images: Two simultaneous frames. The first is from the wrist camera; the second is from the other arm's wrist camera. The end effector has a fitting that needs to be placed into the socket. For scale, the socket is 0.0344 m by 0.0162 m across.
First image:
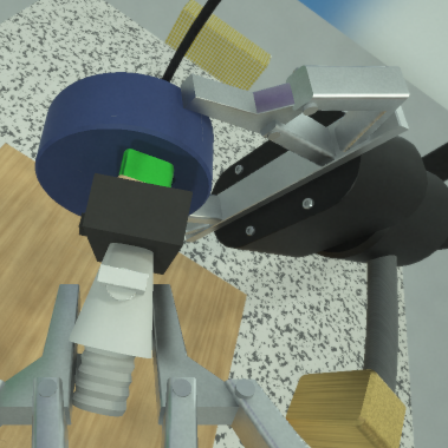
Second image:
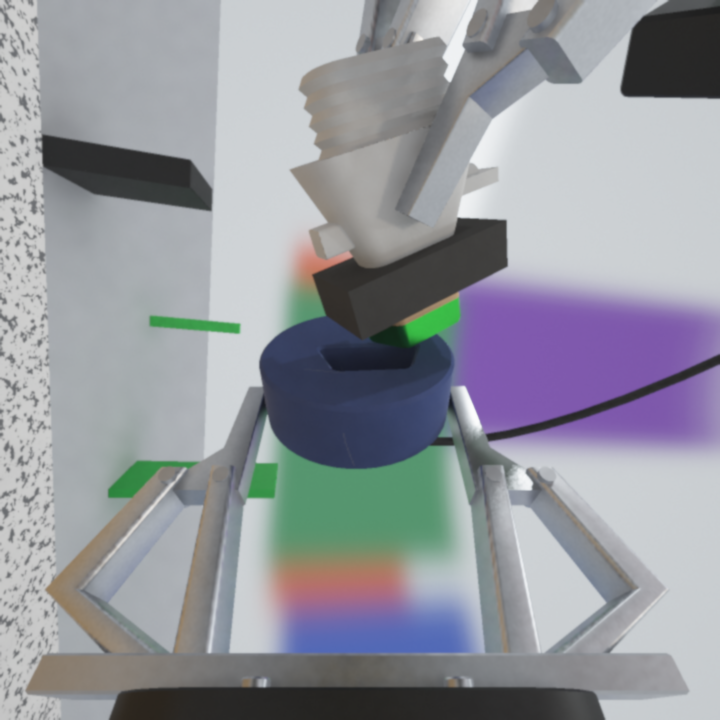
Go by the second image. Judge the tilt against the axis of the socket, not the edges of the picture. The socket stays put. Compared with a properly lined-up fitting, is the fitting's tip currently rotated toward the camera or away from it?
The tip is rotated 4° away from the camera.

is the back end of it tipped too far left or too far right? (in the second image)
left

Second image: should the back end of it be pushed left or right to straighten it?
right

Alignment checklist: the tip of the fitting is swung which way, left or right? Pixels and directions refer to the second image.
right

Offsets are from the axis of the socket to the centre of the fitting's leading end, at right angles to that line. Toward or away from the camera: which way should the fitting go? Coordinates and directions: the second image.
Toward the camera

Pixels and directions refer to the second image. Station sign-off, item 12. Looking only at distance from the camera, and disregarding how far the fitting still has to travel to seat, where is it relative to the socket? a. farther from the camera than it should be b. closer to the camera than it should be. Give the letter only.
a

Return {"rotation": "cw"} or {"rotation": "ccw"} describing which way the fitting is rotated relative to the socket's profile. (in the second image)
{"rotation": "ccw"}

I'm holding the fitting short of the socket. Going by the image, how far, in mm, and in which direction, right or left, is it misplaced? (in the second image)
16.7 mm, right
